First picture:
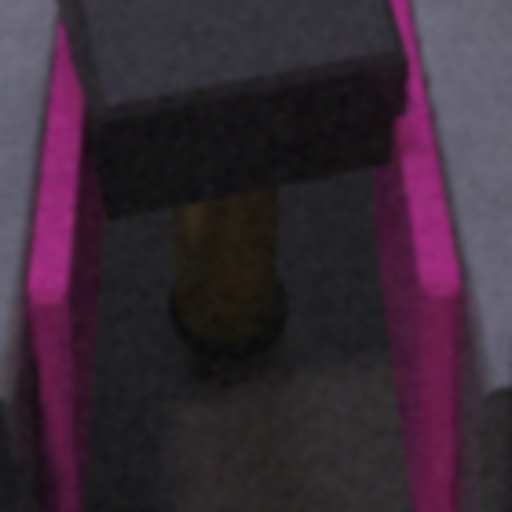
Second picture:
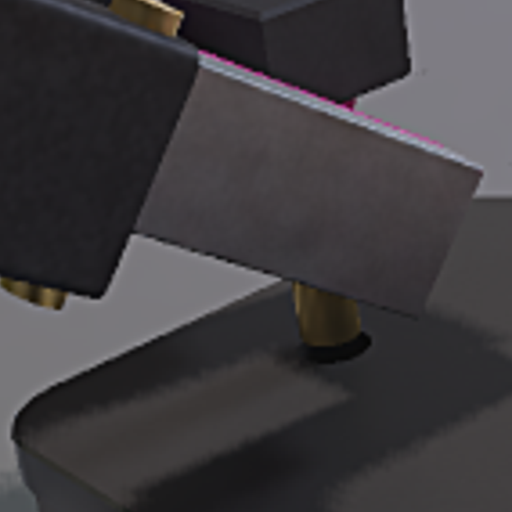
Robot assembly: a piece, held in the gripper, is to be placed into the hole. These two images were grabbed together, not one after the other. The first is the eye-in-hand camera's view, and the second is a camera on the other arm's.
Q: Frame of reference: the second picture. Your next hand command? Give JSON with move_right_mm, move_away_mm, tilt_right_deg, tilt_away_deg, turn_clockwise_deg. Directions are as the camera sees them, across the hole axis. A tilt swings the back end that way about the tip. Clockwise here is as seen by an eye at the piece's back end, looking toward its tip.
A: {"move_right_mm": 0.2, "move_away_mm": 0.0, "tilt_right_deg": 0, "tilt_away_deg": 0, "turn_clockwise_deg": 0}
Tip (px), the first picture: (226, 298)
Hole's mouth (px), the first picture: (228, 307)
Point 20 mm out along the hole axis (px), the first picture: (225, 121)
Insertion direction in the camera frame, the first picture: [0.01, 0.60, 0.80]
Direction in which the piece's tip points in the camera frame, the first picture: [0.01, 0.60, 0.80]
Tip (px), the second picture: (330, 331)
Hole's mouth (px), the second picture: (334, 345)
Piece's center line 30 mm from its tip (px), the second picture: (283, 13)
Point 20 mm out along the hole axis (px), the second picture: (304, 140)
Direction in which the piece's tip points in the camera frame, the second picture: [0.11, 0.87, 0.47]
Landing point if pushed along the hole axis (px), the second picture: (332, 345)
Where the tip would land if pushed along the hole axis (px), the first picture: (226, 310)
